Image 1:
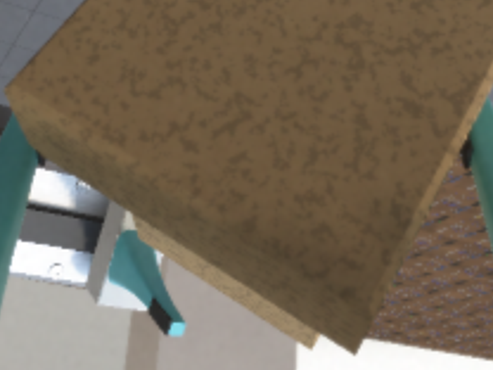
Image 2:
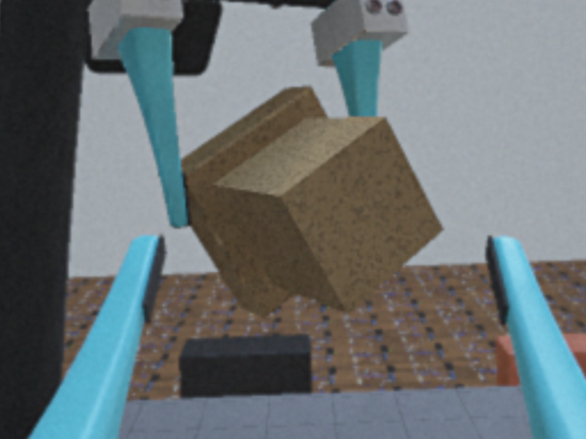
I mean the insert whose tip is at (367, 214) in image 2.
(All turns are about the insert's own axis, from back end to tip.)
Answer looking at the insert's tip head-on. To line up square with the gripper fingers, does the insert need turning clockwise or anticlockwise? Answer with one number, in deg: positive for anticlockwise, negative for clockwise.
-32
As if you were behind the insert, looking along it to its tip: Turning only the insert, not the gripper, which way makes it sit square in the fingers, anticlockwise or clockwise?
anticlockwise
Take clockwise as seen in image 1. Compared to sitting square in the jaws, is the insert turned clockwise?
yes
